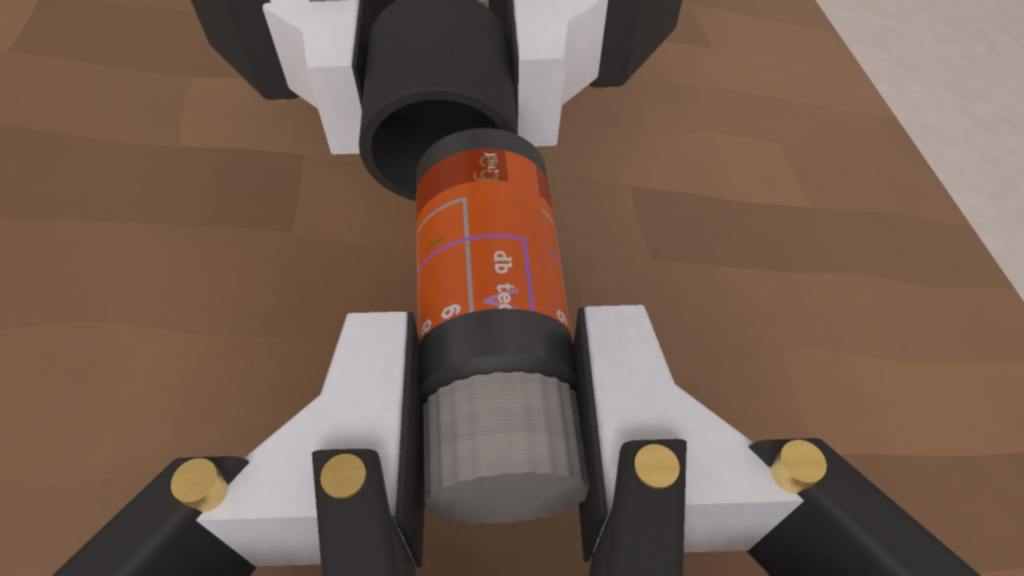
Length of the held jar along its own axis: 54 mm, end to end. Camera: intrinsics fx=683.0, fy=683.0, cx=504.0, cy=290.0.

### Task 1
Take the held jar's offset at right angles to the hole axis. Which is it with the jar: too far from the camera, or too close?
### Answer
Too close to the camera, 2.1 mm.
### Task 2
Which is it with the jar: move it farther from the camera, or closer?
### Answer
Move it farther from the camera, 2.1 mm.
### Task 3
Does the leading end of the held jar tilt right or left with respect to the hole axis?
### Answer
Left
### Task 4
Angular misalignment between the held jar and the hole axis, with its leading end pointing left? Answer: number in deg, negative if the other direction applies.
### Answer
2
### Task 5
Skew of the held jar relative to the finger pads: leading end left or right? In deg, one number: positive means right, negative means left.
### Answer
-3
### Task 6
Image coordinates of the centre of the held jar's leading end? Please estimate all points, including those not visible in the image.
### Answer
[480, 167]
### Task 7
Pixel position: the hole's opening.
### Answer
[439, 152]
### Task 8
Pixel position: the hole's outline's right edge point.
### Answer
[506, 152]
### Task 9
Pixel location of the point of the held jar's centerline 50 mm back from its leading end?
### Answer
[505, 468]
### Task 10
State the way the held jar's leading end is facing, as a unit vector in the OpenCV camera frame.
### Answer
[-0.08, -0.83, 0.55]
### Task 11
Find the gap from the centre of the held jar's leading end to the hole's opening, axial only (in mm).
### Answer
5.6 mm
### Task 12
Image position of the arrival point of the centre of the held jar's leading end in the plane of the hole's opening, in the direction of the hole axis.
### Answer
[479, 143]
